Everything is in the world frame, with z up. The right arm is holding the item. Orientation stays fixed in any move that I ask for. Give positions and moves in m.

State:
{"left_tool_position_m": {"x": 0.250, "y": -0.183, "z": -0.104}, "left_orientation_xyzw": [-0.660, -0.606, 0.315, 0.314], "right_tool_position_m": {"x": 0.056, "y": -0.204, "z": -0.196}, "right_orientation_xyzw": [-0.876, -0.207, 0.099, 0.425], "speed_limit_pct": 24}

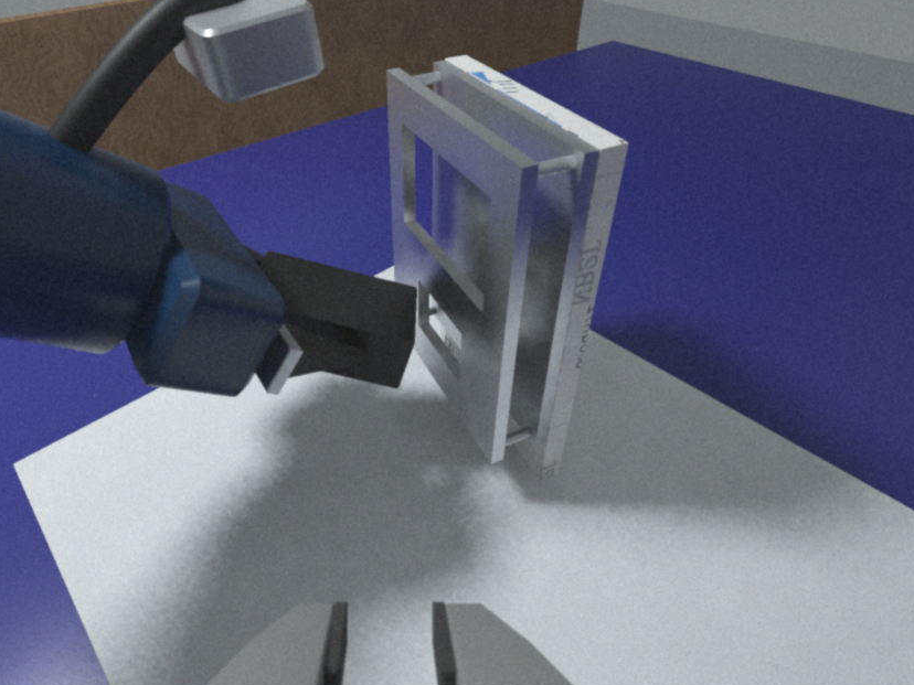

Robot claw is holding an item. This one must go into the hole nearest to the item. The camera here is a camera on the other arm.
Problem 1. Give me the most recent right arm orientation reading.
[-0.876, -0.207, 0.099, 0.425]
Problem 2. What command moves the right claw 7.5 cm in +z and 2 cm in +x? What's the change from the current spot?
{"x": 0.020, "y": 0.000, "z": 0.075}
